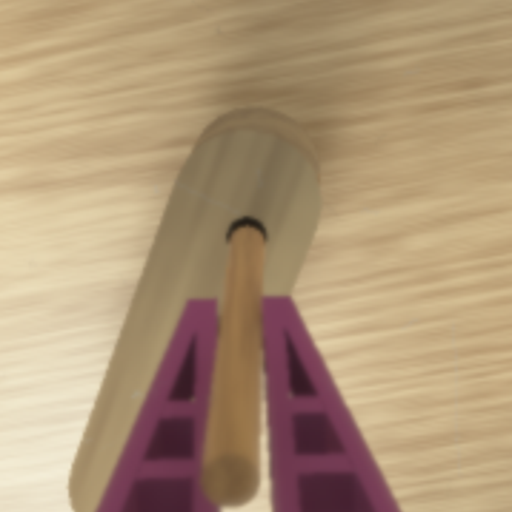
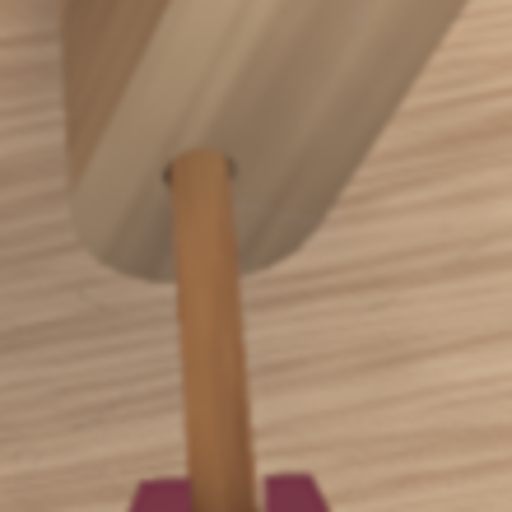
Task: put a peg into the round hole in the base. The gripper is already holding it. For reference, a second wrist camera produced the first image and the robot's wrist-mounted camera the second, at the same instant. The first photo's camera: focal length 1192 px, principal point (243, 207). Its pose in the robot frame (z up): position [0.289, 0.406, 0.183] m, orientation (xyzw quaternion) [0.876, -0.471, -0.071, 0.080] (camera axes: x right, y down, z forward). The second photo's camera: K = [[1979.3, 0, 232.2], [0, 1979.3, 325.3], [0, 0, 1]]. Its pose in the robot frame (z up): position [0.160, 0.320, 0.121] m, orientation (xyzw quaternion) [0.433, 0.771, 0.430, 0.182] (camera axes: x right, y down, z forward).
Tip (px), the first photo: (246, 243)
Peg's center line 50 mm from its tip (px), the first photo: (237, 385)
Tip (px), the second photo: (199, 169)
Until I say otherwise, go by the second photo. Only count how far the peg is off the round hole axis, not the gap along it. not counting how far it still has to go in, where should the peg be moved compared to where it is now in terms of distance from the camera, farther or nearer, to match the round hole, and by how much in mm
farther, 0.9 mm
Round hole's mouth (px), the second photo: (199, 173)
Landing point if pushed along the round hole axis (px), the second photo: (199, 166)
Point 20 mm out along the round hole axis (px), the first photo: (238, 275)
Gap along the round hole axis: 0.3 mm
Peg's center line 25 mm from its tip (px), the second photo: (219, 445)
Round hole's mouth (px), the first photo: (246, 236)
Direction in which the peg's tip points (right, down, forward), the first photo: [0.02, -0.24, 0.97]
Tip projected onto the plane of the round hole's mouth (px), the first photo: (247, 242)
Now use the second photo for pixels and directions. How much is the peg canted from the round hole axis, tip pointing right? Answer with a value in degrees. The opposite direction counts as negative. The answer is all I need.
1
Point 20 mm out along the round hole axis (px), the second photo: (223, 394)
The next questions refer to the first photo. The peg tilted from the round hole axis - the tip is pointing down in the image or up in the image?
Up
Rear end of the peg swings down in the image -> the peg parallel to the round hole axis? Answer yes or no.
No
